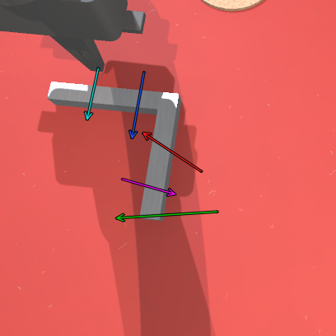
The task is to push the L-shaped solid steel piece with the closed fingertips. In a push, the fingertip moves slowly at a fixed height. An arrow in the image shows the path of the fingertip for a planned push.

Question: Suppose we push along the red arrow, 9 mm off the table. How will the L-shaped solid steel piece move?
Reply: It slides along with almost no turn.
